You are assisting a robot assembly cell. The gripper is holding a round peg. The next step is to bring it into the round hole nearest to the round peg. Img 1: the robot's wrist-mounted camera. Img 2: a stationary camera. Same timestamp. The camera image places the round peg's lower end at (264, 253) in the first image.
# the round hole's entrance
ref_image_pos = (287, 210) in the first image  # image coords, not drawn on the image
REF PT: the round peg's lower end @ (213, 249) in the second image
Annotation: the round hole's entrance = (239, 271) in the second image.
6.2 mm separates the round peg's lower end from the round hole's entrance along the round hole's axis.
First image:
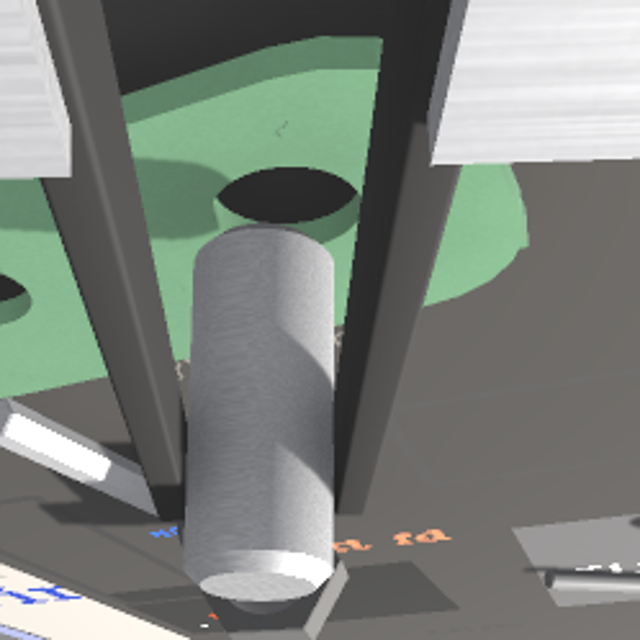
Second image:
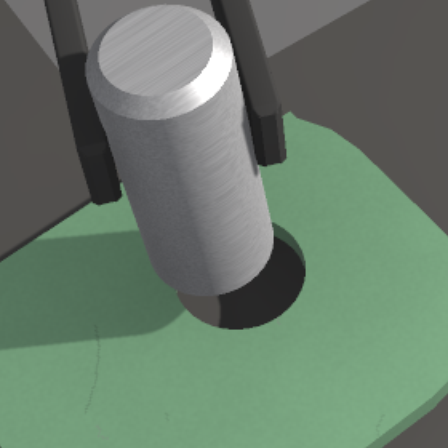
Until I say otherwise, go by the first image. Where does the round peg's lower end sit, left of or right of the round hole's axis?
left
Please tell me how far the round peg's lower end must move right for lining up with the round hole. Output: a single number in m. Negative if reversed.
0.0030
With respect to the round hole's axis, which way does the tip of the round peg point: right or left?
right
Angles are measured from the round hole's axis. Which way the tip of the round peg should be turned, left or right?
It should be turned to the left.
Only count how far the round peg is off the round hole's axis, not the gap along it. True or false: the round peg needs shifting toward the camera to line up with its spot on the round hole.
False
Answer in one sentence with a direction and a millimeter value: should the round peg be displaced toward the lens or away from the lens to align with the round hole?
It should be displaced 0.7 mm away from the lens.
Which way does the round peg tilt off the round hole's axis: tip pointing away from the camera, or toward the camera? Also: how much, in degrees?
away, 1 deg
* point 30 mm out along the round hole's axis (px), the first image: (293, 433)
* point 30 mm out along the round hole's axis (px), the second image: (216, 149)
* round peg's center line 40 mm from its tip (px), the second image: (160, 68)
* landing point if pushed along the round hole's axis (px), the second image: (218, 272)
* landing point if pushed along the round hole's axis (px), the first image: (263, 208)
